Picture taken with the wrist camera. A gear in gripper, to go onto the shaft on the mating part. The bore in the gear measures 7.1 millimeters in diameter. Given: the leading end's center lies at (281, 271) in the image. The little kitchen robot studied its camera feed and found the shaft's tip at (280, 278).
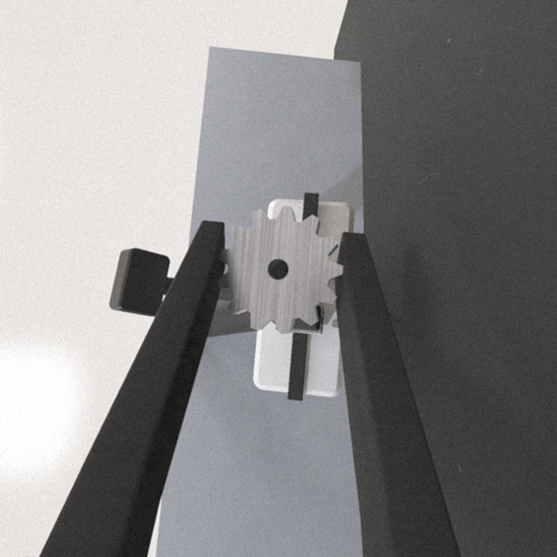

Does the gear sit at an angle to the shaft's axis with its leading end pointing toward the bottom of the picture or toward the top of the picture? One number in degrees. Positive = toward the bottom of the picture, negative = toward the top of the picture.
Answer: +1.0
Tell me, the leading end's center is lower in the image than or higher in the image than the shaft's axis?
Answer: higher
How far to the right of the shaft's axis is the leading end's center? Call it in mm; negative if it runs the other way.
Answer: +0.3
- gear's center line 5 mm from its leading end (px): (279, 270)
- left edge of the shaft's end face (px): (272, 278)
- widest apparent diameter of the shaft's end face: 17 px
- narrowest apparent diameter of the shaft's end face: 17 px
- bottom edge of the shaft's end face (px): (280, 287)
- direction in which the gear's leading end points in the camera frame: [0.15, 0.07, 0.99]
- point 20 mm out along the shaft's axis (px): (281, 275)
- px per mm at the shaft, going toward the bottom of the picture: 2.7
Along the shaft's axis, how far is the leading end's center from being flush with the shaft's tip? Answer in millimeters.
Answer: Unclear when looking along the axis: roughly 2 to 20 mm. A side view would help.
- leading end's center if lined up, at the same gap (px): (281, 277)
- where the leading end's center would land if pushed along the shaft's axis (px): (281, 272)
